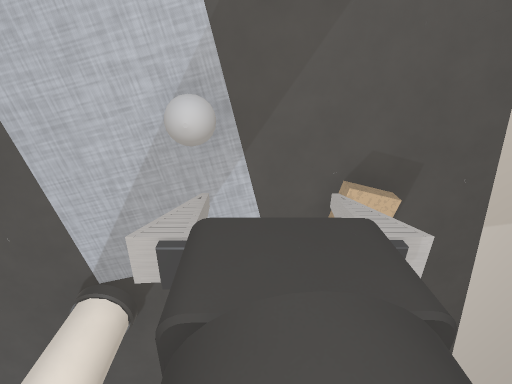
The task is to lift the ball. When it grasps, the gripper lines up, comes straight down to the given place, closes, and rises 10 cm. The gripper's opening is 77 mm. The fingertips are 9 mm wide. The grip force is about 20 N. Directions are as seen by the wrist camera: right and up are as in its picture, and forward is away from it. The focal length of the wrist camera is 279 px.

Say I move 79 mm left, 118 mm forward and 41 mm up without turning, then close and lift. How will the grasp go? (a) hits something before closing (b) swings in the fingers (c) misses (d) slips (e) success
c

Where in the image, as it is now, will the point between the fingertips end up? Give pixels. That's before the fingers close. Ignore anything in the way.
(190, 157)

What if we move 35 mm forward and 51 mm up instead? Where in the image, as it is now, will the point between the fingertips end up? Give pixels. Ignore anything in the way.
(268, 130)

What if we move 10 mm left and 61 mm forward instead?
(254, 197)

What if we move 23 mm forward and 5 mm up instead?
(268, 192)

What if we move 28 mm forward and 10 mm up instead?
(268, 185)

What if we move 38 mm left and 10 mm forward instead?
(213, 199)

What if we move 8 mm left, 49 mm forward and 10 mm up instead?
(258, 186)

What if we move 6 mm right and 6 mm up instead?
(280, 190)

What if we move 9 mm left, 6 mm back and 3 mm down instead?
(256, 205)
